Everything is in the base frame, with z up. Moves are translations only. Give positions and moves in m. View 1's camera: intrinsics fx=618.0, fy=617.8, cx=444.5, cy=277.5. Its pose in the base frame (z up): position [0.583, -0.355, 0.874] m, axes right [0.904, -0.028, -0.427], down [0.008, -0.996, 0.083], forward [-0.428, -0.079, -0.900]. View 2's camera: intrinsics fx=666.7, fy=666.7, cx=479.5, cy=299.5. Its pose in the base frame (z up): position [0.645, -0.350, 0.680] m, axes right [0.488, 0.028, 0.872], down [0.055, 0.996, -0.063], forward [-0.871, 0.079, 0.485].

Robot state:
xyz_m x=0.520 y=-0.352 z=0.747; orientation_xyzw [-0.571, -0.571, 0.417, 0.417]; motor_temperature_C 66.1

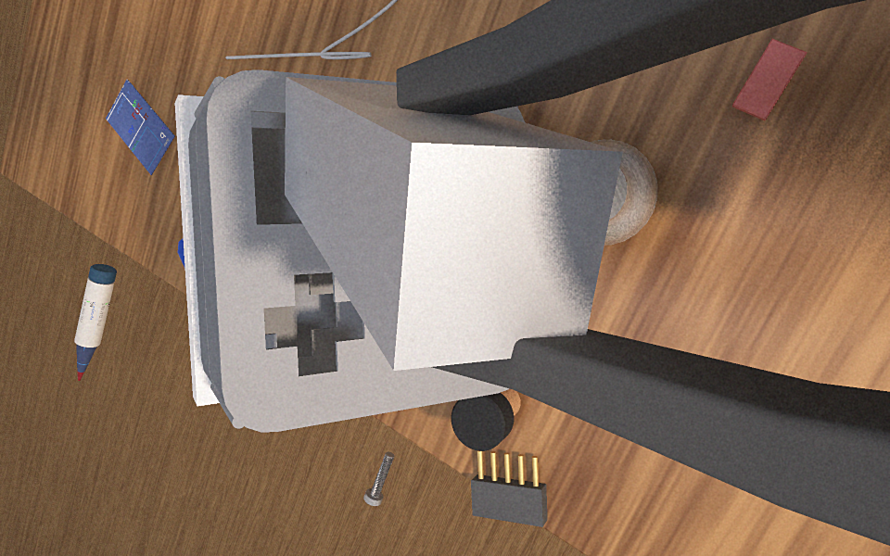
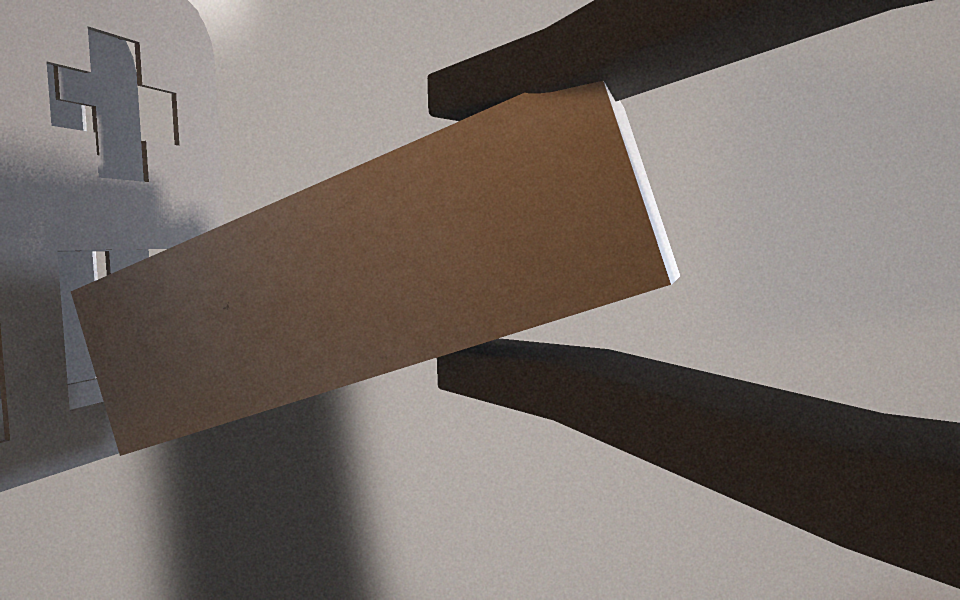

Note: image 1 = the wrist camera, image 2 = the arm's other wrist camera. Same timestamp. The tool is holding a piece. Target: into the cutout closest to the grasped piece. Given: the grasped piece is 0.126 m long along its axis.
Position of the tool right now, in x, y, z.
x=0.520 y=-0.352 z=0.747
